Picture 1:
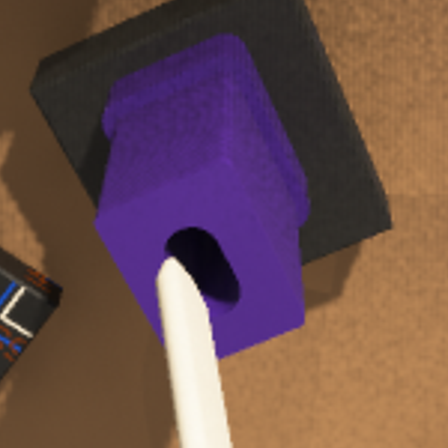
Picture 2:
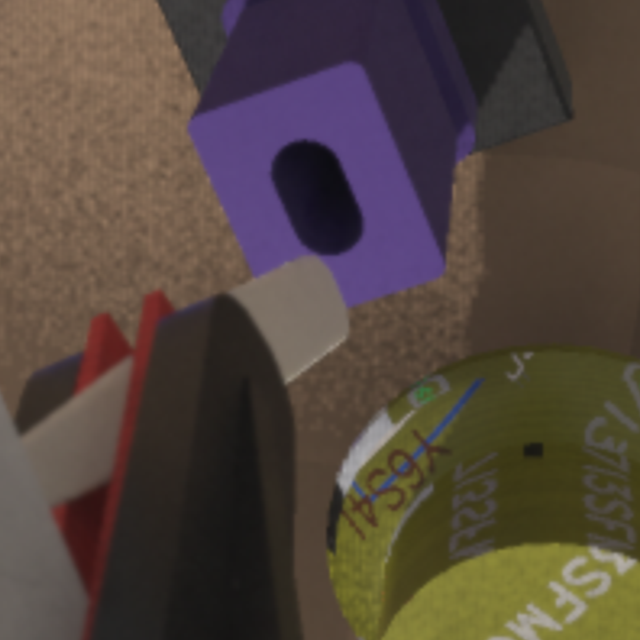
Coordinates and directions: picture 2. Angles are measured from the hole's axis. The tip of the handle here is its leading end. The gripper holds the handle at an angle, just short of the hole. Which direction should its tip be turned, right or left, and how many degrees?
Left, 11 degrees
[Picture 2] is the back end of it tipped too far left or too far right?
left
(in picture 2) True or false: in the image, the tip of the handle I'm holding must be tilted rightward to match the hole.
False
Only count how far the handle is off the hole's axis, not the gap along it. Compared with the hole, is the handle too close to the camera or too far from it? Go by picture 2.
Too far
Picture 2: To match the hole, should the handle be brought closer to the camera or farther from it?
Closer
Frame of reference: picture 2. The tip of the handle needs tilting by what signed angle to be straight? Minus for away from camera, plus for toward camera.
+16°
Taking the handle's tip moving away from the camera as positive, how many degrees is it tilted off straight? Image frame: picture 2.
16°
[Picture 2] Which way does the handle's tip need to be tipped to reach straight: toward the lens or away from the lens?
Toward the lens, by 16°.
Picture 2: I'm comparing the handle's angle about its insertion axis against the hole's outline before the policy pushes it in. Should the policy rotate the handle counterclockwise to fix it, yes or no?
No.
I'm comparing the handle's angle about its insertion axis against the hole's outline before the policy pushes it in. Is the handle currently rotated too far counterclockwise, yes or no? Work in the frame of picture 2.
Yes.
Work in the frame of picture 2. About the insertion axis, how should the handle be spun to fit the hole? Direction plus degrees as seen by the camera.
CW 5°
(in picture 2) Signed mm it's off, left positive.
-3.4 mm
